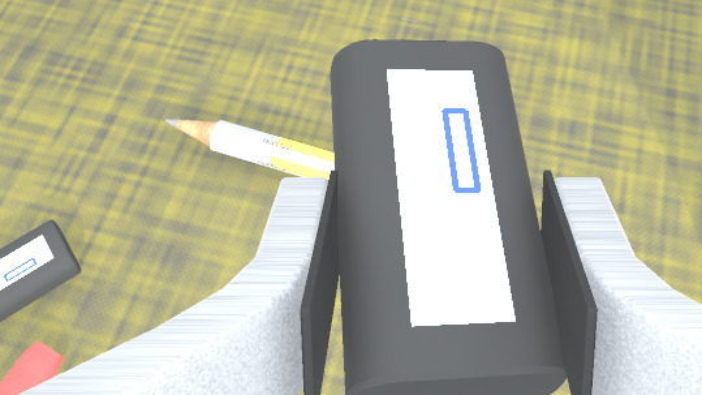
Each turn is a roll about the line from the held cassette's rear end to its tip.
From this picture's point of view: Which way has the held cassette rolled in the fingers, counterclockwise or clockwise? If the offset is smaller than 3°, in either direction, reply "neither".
clockwise
